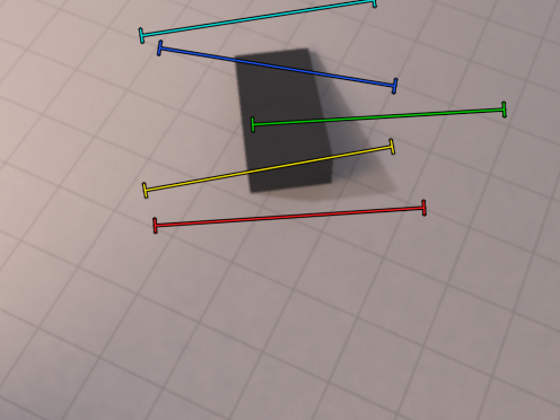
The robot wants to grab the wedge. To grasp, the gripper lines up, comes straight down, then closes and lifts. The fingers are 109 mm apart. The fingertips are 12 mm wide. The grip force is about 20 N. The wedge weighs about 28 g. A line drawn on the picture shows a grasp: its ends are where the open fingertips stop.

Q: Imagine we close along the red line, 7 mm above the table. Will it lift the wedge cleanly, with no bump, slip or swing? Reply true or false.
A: false
